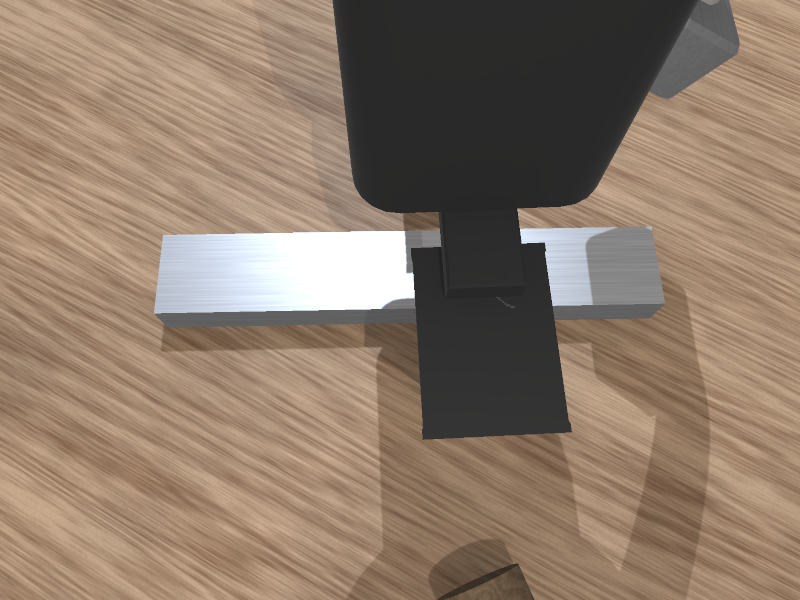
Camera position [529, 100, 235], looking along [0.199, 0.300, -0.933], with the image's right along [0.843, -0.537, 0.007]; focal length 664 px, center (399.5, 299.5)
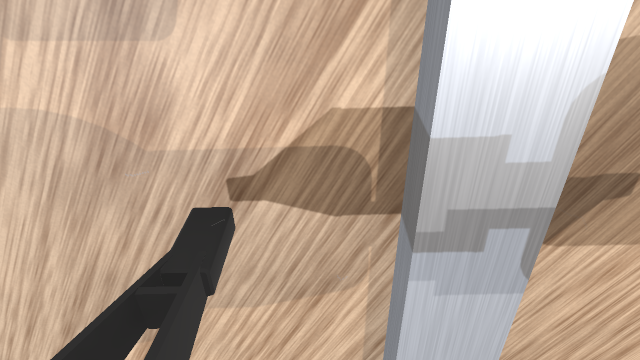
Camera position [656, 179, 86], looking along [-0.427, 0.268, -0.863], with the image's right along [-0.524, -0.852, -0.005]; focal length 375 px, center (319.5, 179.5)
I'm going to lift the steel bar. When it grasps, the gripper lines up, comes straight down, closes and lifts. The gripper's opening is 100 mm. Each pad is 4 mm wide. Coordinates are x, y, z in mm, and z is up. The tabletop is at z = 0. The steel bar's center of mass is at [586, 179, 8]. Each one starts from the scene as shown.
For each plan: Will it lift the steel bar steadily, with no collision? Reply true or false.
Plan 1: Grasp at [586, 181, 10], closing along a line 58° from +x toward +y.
true
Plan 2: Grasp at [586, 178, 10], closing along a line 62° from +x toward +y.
true
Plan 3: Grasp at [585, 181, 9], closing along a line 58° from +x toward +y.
true
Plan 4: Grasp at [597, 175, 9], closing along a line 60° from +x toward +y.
true
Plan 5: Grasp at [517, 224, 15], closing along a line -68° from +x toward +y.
false
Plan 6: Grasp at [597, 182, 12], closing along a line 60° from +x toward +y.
true
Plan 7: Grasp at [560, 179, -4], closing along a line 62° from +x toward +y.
false
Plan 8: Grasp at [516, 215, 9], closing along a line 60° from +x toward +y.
false
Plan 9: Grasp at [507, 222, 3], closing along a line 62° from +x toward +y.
false
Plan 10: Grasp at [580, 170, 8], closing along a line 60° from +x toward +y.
true
